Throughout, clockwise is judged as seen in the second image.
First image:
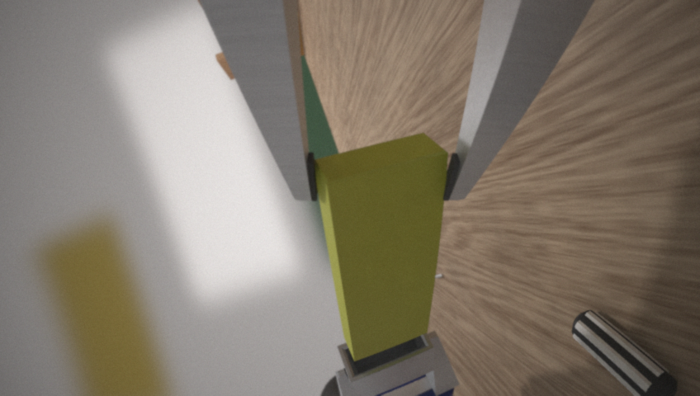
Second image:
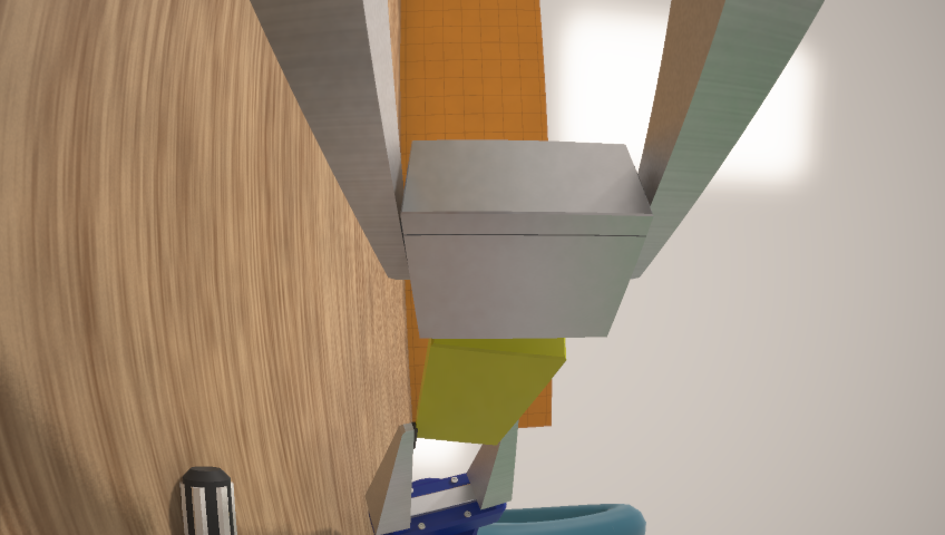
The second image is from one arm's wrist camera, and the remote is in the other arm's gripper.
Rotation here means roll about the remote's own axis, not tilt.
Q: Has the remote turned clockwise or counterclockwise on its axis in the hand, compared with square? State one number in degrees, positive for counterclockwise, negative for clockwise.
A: -20
